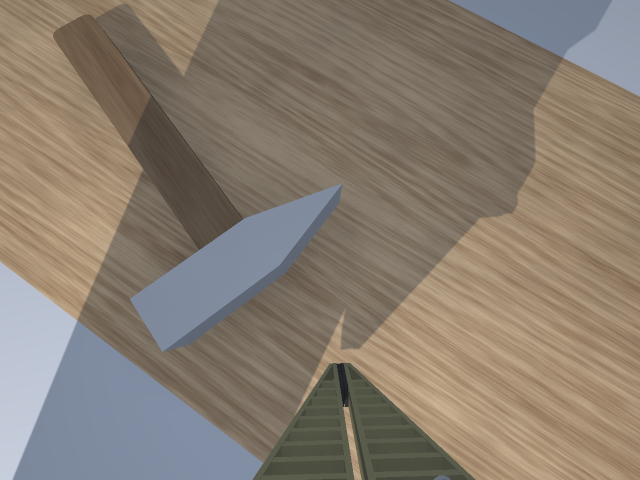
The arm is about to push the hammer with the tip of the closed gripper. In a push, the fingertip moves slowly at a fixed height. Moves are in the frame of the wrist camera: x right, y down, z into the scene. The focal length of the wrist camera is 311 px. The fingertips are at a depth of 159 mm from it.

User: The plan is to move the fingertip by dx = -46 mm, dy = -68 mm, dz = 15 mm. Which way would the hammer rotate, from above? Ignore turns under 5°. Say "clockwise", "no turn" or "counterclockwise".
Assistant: counterclockwise
